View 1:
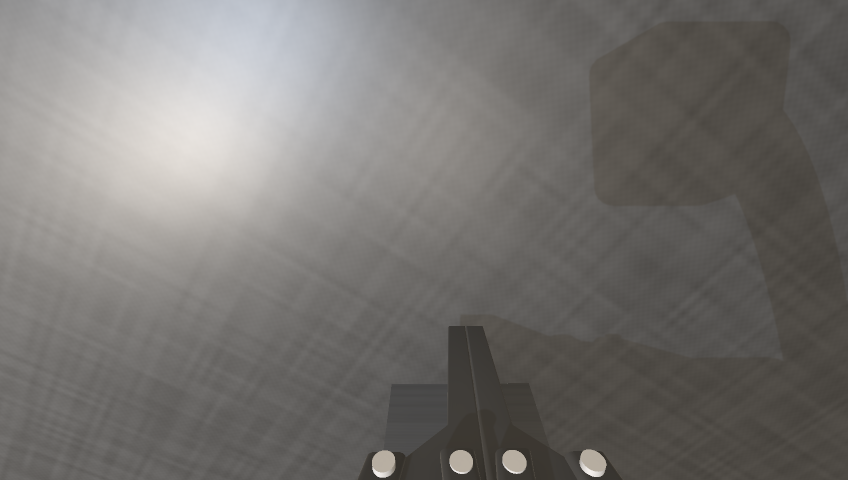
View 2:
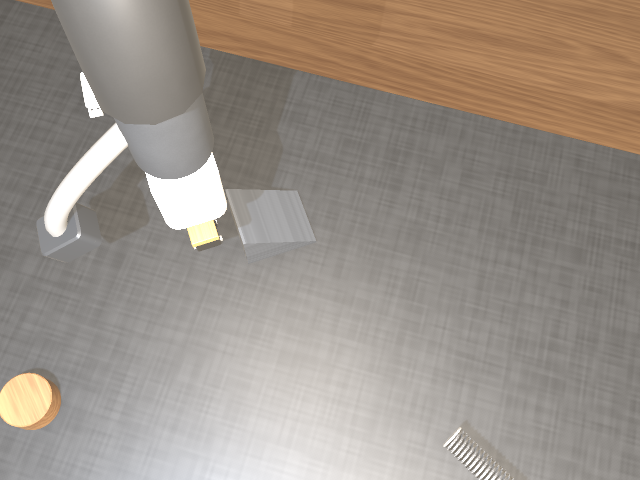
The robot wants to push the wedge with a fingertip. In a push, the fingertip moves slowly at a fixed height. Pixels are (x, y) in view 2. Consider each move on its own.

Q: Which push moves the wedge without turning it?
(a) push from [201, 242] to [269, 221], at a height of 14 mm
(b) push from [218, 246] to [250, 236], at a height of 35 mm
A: (a)

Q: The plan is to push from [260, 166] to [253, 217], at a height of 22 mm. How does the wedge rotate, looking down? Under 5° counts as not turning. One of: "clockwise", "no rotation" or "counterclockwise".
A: counterclockwise

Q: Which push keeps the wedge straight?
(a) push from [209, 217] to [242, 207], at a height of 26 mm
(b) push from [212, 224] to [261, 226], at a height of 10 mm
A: (b)

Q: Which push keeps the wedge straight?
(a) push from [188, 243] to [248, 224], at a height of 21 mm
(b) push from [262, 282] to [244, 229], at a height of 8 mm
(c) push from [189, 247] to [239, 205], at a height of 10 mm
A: (a)

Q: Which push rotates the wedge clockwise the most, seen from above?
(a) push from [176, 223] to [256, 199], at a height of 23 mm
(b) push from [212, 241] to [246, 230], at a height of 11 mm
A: (a)

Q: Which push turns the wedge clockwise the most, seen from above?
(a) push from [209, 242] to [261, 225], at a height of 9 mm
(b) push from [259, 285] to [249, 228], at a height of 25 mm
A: (b)
